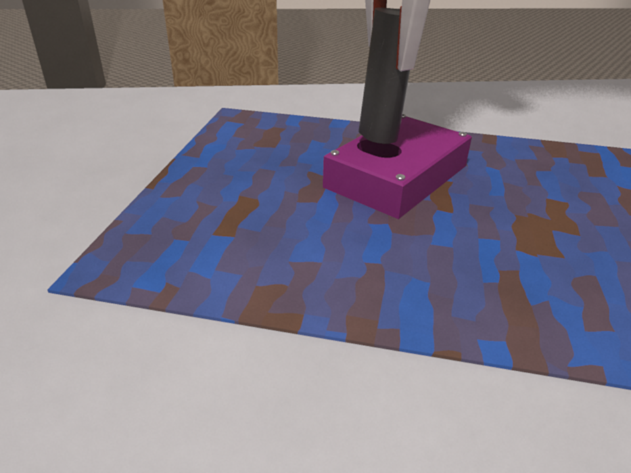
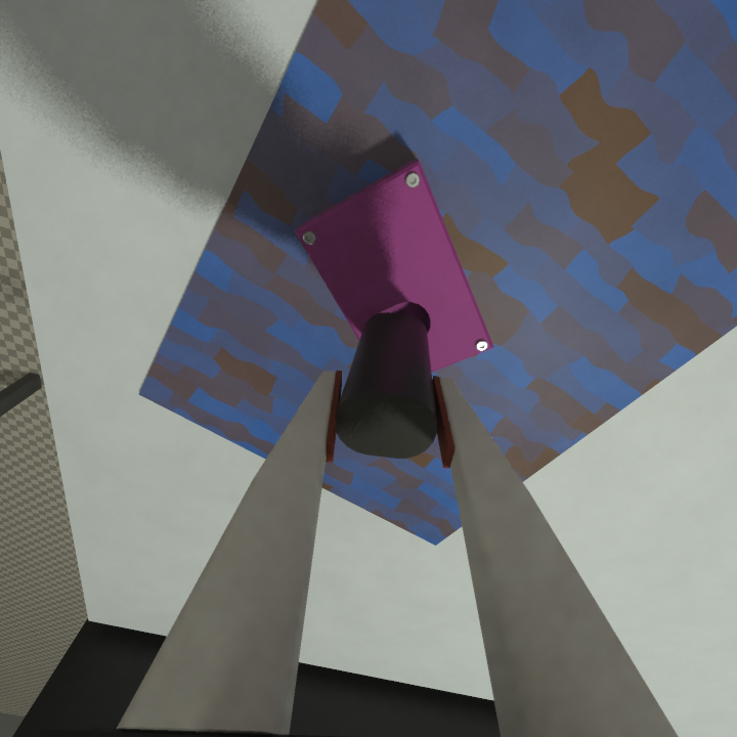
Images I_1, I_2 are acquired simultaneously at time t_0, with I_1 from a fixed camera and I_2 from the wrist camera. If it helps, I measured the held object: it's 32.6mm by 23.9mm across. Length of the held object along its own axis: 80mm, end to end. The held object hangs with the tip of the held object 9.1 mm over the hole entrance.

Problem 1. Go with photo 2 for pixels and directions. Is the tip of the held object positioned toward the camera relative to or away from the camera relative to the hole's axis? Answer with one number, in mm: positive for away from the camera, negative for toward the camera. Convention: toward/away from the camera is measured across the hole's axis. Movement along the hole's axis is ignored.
+0.4
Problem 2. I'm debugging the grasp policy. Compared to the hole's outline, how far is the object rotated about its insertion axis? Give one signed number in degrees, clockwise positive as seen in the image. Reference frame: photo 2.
31.1°
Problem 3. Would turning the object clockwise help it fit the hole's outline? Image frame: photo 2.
No.
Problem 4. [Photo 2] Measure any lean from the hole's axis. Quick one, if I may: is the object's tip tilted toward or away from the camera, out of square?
Away
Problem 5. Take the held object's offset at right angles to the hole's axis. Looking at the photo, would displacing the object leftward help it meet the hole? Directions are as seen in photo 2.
No
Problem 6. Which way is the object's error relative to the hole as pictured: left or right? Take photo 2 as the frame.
Left
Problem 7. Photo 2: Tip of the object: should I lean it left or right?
Left.
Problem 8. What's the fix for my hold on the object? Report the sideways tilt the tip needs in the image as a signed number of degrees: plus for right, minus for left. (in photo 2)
-2.3°
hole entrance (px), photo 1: [379, 148]
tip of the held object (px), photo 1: [377, 135]
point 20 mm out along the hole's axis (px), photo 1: [381, 121]
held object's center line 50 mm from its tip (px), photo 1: [389, 61]
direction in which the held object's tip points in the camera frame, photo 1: [-0.09, 0.86, 0.51]
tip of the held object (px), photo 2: [394, 336]
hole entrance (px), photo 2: [399, 327]
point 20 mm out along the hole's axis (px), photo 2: [400, 345]
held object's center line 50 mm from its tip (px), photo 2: [389, 382]
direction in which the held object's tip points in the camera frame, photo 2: [0.10, -0.44, 0.89]
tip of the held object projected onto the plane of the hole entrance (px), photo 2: [394, 328]
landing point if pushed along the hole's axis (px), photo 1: [376, 147]
